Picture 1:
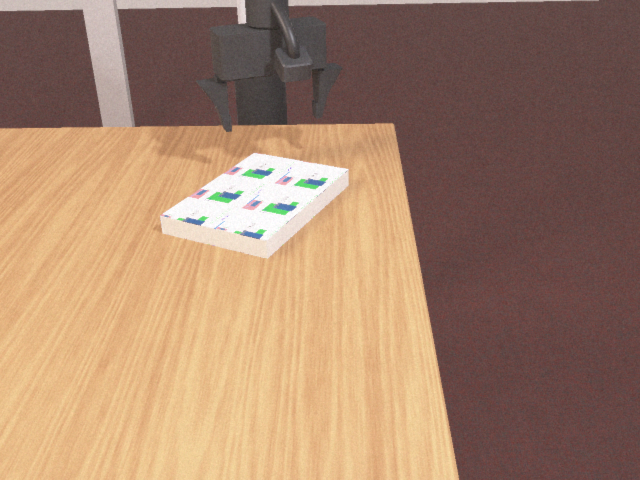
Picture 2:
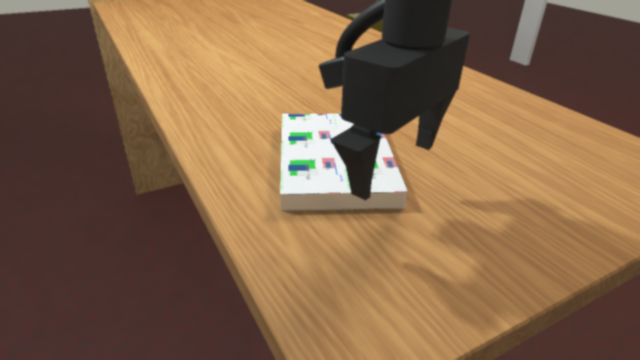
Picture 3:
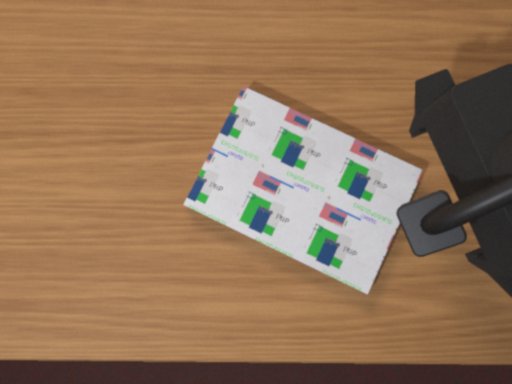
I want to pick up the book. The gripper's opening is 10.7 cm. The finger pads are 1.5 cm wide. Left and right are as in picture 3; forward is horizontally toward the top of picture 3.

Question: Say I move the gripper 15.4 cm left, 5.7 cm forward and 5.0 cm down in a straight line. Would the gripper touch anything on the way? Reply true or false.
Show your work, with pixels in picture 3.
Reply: Path of the gripper's tip: (445, 191) to (264, 139)
Height above the table: 5.7 cm to 0.7 cm
After 12.5 cm, a finger hits the book at (279, 103).
Answer: true
